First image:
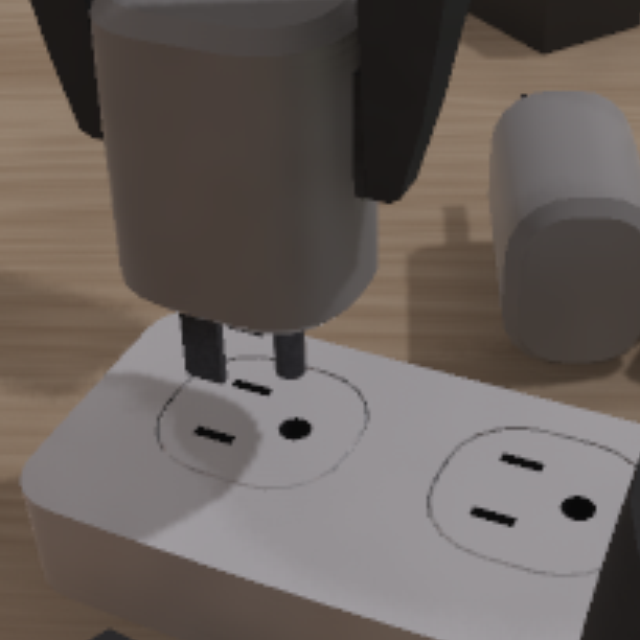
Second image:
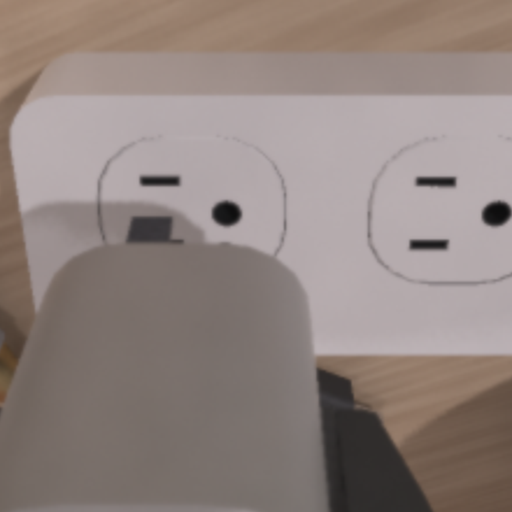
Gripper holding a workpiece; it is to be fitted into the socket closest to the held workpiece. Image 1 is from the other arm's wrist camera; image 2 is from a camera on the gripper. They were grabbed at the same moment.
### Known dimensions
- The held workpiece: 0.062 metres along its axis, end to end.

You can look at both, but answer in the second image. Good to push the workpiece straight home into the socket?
Yes. It's lined up and straight, so push it straight in.
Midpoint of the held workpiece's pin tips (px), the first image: (256, 362)
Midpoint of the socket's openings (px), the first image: (261, 419)
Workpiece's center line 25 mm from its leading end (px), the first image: (245, 223)
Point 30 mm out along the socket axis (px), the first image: (248, 260)
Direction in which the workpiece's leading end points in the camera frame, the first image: [-0.06, 0.80, 0.60]
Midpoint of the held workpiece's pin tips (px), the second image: (187, 252)
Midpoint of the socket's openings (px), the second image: (192, 213)
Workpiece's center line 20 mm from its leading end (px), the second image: (176, 336)
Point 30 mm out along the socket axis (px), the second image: (177, 329)
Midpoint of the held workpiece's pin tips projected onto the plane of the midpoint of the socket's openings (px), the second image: (192, 214)
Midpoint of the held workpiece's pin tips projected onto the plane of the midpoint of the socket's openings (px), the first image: (261, 419)
